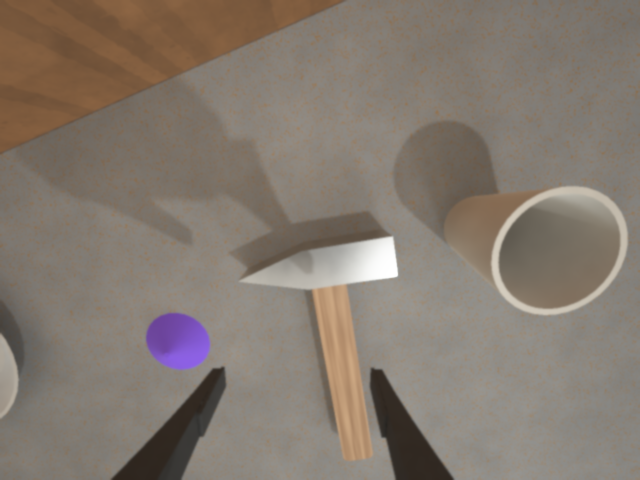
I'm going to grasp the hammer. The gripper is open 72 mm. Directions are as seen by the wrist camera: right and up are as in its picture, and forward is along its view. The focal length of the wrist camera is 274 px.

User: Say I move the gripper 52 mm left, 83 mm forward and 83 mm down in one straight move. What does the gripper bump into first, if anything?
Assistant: Nothing

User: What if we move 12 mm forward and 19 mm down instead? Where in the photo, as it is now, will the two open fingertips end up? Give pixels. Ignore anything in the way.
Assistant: (233, 399) and (365, 400)

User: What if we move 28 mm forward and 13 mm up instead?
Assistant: (242, 330) and (361, 331)
